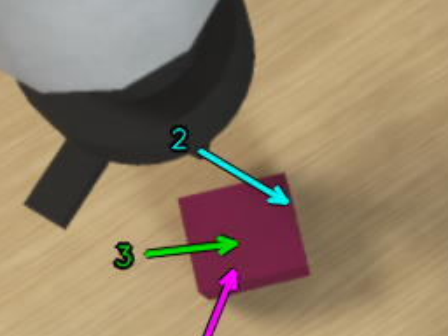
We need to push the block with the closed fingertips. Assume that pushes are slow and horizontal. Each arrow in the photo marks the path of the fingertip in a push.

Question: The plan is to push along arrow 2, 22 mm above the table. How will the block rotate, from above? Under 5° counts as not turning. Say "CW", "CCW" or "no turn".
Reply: CW
